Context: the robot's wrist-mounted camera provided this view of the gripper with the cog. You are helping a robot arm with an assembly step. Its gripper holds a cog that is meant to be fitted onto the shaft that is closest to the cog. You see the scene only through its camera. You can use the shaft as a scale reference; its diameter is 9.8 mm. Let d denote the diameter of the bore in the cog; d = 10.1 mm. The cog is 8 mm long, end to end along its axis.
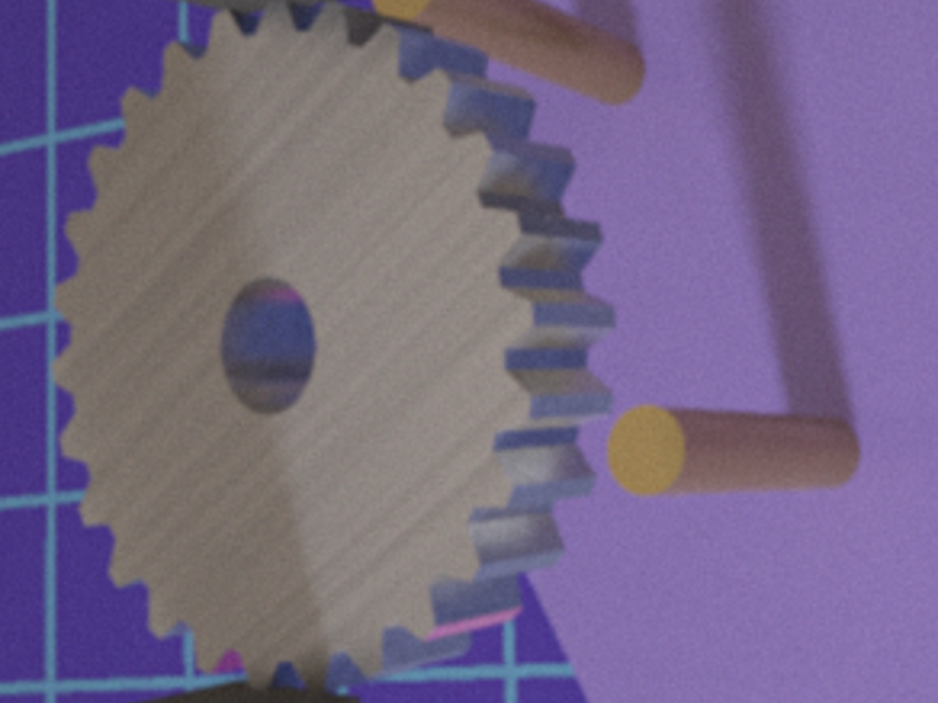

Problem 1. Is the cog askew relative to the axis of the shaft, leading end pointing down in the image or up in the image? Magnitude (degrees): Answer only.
Up, 5°
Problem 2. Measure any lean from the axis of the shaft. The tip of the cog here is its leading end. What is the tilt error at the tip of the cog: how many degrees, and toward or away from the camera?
5° toward the camera
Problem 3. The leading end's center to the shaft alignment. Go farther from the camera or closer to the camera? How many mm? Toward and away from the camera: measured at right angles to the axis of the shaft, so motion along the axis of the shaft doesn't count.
Farther, 2.3 mm
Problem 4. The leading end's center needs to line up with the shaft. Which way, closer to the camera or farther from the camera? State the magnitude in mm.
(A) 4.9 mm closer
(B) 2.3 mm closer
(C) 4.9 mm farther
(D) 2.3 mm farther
D
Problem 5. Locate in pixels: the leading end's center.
[359, 346]
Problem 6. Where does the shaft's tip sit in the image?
[645, 450]
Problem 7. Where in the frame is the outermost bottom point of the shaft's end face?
[641, 496]
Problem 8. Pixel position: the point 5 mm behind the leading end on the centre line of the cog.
[303, 346]
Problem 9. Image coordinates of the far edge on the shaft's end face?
[606, 447]
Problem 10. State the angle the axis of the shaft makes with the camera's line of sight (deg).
35°
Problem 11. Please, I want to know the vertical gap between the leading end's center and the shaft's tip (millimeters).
42.3 mm
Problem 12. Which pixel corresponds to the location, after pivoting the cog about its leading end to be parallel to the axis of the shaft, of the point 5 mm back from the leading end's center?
[308, 340]
